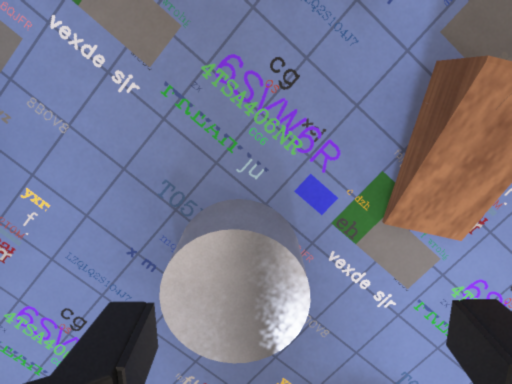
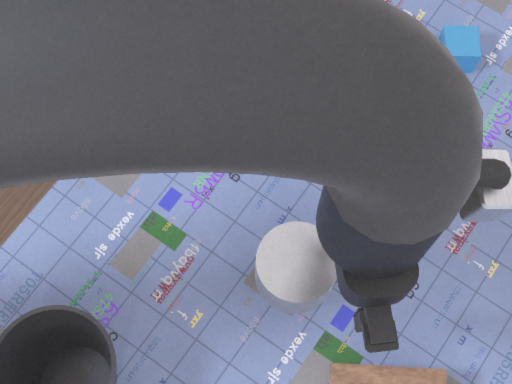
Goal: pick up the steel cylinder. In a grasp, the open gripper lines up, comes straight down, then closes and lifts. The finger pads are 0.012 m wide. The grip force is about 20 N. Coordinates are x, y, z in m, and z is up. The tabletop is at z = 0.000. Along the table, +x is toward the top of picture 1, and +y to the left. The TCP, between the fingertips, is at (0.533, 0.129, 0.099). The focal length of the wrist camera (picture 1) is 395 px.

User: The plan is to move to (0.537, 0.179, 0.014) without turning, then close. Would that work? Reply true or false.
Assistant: false

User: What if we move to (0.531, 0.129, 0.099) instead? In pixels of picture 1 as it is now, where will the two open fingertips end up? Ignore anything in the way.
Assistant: (157, 335) and (446, 333)

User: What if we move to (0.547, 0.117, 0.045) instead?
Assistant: (225, 201) and (417, 199)
